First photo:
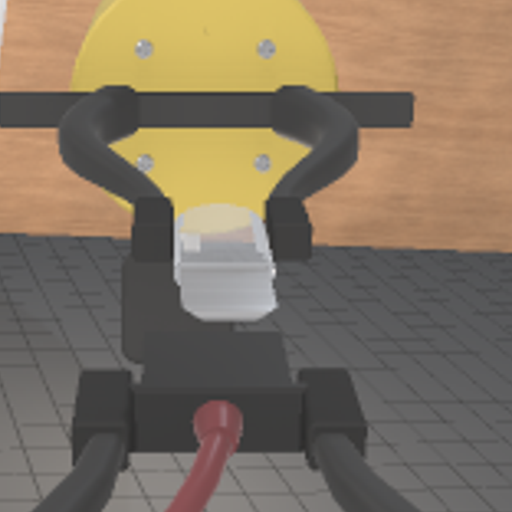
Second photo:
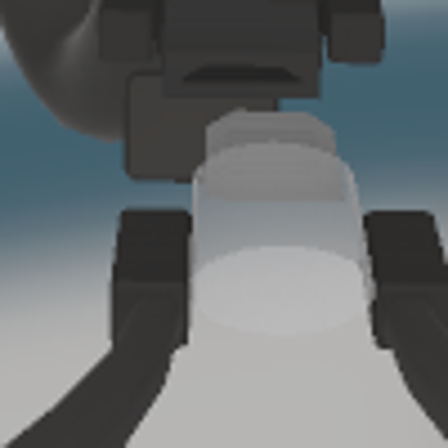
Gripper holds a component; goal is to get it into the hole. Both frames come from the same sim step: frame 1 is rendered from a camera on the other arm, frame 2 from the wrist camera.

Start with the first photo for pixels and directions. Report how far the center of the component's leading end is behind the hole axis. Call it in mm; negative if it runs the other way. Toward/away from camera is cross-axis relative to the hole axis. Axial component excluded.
-0.7
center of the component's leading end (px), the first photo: (229, 314)
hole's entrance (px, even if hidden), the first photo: (212, 352)
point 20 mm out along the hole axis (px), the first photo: (208, 305)
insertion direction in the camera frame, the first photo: [0.00, 0.40, -0.92]
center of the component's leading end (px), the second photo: (269, 117)
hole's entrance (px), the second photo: (241, 74)
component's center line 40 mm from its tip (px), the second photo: (279, 257)
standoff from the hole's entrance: 13.2 mm
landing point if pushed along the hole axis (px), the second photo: (266, 82)
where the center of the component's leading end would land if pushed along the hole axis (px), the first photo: (233, 346)
